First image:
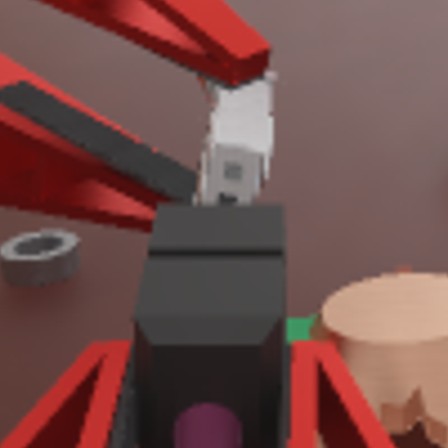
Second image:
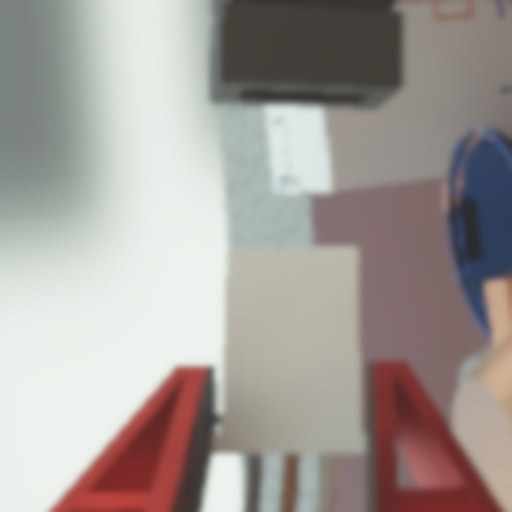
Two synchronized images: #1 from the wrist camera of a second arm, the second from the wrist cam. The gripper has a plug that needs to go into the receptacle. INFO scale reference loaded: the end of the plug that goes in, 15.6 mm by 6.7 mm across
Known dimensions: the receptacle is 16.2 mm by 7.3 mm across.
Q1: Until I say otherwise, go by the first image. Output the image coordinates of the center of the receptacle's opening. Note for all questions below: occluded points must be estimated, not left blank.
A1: (223, 294)
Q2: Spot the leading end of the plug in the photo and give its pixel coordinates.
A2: (226, 203)
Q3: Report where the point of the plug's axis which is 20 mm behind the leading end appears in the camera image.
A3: (235, 131)
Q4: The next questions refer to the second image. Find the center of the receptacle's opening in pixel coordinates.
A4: (303, 97)
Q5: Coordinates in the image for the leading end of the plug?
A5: (293, 249)
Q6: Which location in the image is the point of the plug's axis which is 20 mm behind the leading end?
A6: (292, 428)
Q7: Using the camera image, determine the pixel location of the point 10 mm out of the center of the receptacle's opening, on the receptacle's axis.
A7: (302, 177)
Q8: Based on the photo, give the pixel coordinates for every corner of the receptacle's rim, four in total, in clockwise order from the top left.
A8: (242, 88), (372, 93), (360, 105), (235, 100)
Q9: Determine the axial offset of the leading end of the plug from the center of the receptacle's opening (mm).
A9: 18.6 mm
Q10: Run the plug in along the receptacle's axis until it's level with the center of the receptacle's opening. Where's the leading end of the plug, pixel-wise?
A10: (295, 95)
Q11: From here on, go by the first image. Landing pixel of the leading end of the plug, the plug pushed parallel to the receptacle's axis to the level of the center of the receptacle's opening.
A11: (216, 285)
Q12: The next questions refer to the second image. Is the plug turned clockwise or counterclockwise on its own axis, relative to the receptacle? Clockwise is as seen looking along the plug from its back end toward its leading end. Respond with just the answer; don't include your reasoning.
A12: Counterclockwise
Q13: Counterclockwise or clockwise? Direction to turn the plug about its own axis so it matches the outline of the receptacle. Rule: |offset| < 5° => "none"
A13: Clockwise
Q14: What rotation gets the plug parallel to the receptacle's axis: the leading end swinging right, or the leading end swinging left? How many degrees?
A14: 0°
